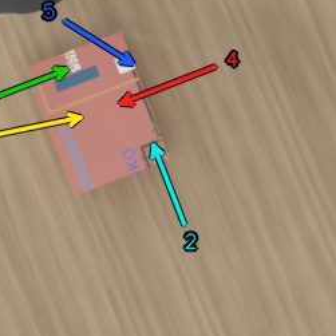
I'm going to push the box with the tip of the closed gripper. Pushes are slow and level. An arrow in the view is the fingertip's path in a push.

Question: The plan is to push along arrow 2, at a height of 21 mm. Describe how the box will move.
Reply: It slides, and turns counterclockwise by about 10° (seen from above).
